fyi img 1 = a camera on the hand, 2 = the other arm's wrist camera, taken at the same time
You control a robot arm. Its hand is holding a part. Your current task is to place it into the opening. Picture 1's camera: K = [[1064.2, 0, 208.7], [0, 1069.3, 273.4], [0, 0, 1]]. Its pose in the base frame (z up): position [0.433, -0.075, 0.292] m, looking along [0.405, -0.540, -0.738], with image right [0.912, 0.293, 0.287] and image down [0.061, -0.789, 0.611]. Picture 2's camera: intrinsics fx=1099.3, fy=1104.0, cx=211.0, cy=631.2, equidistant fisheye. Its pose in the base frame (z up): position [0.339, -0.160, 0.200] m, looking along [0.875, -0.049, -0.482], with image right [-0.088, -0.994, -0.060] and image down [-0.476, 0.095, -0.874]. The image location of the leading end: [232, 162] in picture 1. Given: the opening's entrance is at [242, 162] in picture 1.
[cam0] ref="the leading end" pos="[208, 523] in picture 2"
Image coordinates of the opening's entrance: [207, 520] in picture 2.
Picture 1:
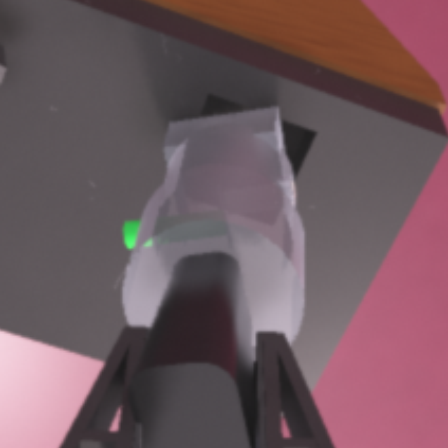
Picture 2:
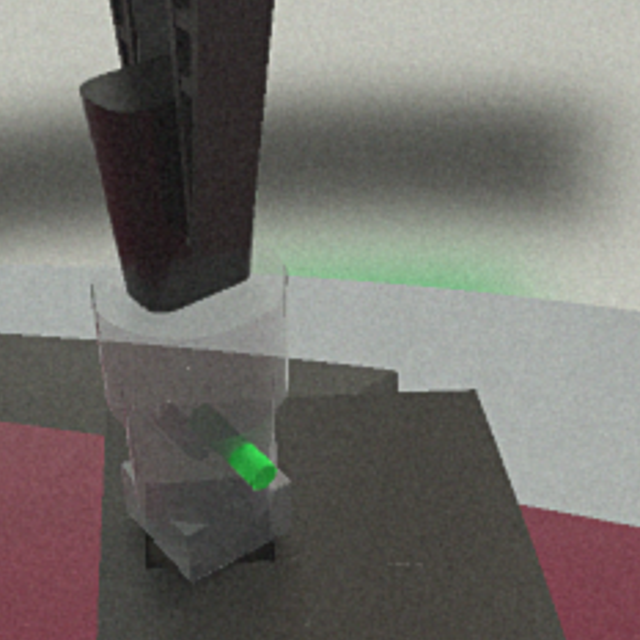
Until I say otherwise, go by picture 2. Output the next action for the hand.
Swing the part's tail end 3.9 degrees farther from the camera, pivoting on its leading end. Twist it 31.3 degrees clockwise, as seen from its tail end. Move the part 2 mm farther from the camera. Then slide it straight in.
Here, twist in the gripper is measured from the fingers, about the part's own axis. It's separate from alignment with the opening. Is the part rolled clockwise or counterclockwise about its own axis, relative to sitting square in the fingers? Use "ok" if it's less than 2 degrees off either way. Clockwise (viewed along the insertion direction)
counterclockwise
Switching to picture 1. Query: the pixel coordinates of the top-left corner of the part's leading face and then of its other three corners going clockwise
[173, 122], [275, 107], [290, 200], [193, 213]
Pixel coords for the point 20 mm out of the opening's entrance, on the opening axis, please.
[242, 211]
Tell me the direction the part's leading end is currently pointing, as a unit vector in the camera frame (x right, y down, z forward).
[0.08, -0.51, 0.85]
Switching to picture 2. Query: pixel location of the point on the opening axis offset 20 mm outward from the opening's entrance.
[201, 434]
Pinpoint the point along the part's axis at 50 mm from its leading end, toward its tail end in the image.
[190, 293]
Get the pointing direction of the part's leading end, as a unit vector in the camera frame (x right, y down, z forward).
[0.05, 0.62, 0.78]
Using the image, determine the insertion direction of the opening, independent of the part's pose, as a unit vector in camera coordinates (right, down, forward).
[0.05, 0.67, 0.74]
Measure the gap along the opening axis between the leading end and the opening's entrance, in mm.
1 mm
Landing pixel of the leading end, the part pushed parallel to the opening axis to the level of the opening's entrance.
[208, 528]
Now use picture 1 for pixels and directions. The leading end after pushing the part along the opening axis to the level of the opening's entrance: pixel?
[232, 159]
